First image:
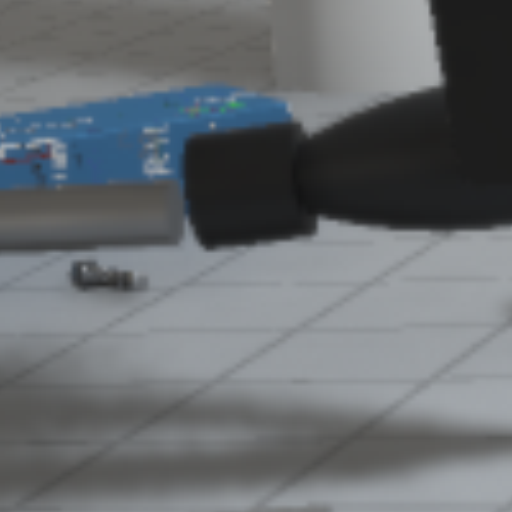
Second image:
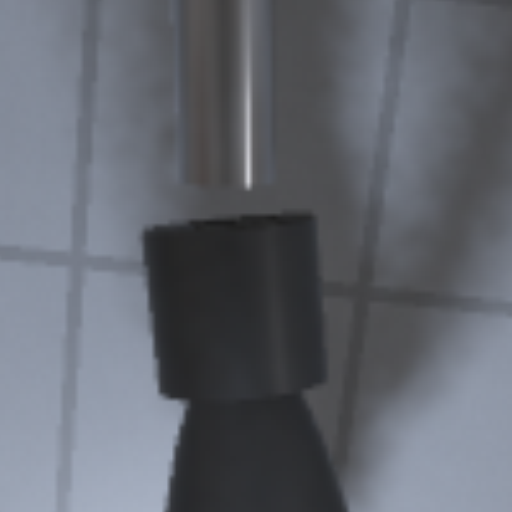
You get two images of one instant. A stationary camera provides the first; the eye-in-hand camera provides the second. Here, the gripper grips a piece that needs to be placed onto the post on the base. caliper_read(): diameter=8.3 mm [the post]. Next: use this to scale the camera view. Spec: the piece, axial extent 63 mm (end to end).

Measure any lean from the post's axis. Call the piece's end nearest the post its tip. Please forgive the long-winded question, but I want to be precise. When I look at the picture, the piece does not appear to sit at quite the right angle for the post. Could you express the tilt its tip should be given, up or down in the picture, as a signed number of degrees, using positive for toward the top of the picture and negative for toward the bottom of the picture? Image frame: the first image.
+5°
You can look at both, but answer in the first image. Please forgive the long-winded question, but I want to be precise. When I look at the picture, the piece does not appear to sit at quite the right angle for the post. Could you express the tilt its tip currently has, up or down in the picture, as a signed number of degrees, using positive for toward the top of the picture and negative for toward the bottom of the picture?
-5°
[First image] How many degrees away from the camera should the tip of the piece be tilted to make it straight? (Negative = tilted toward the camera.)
4°
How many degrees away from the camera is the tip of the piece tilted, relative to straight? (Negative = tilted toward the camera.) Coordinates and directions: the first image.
-4°
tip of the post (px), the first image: [175, 212]
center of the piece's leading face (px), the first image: [197, 193]
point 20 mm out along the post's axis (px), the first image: [329, 204]
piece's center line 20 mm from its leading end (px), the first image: [353, 171]
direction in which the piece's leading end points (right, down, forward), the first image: [-0.98, 0.13, 0.12]
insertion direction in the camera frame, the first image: [-0.98, 0.05, 0.18]
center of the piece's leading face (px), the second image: [228, 221]
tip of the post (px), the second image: [226, 181]
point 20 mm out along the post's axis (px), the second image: [230, 410]
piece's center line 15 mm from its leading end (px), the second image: [244, 397]
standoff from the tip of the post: 3.1 mm
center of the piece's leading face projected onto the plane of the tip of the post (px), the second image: [228, 184]
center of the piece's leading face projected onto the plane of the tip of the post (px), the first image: [173, 194]
